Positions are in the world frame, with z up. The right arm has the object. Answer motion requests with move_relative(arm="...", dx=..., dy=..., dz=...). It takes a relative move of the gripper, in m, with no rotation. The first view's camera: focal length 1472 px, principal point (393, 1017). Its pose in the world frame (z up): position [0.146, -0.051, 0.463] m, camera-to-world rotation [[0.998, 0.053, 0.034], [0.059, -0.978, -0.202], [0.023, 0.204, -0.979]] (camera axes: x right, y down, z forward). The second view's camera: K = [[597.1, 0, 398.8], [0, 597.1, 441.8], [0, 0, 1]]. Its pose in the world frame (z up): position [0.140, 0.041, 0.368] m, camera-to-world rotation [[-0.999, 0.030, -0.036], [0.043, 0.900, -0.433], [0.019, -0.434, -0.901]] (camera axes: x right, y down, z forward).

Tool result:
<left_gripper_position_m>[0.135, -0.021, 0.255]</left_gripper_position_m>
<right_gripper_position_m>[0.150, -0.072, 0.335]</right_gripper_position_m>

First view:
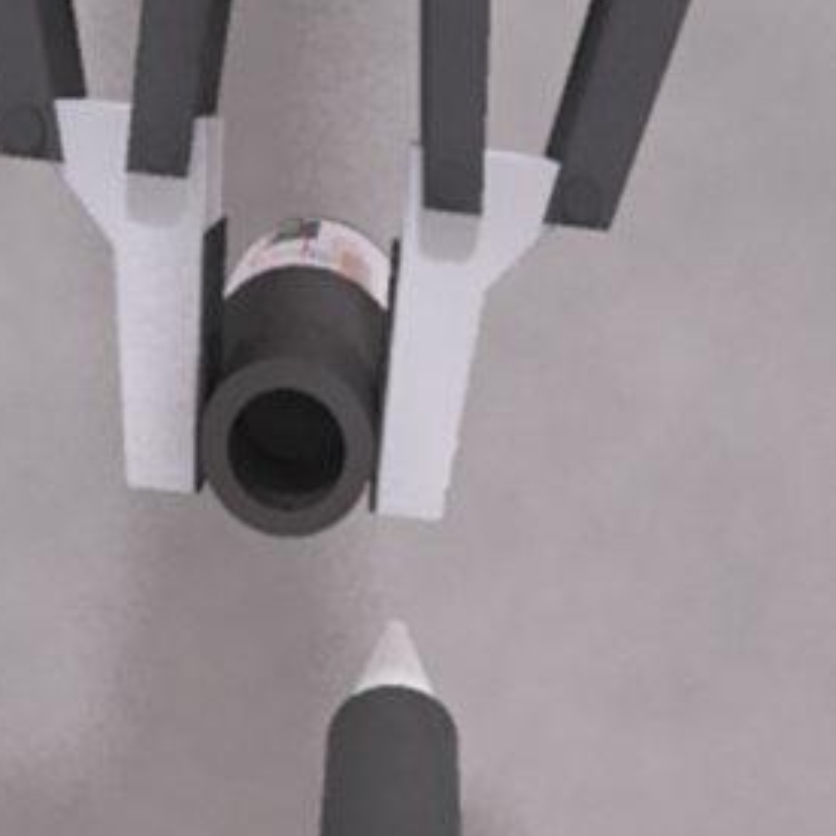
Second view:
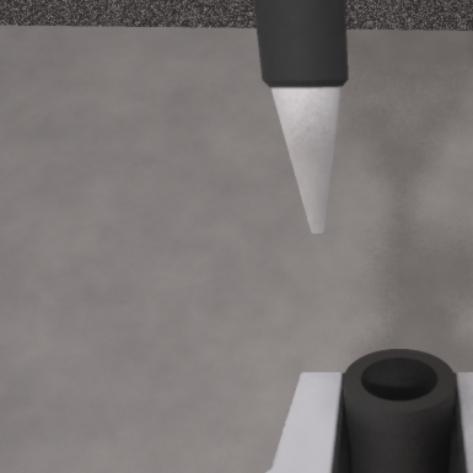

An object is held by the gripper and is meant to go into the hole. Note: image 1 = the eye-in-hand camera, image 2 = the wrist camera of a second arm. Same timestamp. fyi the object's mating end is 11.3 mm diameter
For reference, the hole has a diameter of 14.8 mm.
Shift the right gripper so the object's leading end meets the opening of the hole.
move_relative(arm="right", dx=-0.014, dy=0.021, dz=-0.016)
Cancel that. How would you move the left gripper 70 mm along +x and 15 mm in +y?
move_relative(arm="left", dx=0.070, dy=0.015, dz=0.000)
